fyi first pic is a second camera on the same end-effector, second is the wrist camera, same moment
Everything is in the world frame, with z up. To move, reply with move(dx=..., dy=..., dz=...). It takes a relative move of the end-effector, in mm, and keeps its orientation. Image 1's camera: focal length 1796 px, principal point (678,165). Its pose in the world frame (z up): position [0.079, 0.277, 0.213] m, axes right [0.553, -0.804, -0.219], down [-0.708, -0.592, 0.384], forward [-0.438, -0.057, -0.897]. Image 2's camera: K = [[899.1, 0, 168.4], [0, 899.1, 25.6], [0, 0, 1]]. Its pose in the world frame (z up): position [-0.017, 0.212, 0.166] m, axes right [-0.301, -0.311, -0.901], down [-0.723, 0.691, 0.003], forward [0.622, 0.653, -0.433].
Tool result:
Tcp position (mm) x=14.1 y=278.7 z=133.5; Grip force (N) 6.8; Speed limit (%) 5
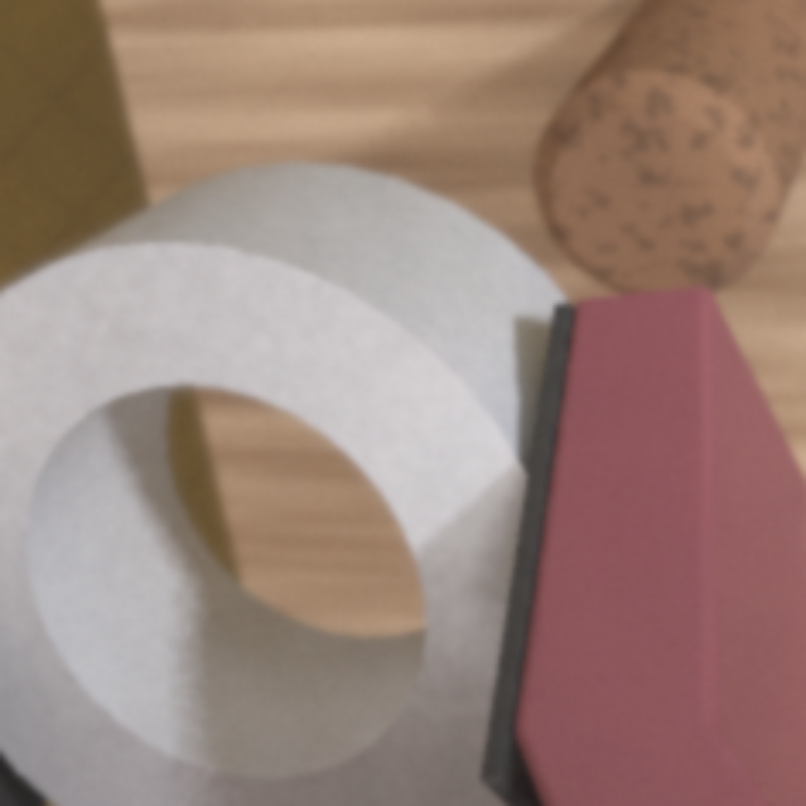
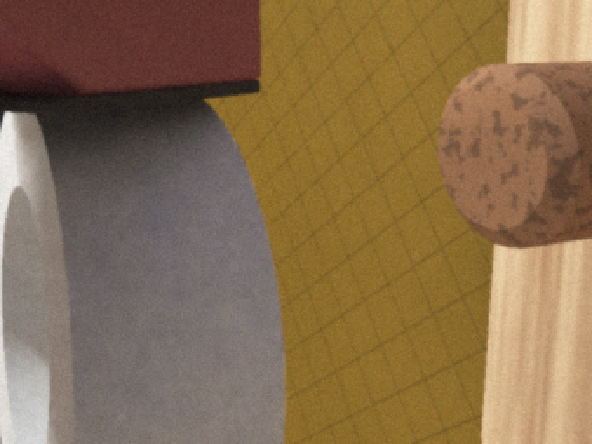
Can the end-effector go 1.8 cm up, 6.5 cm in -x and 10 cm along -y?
move(dx=-65.0, dy=-100.0, dz=18.0)
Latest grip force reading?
6.8 N
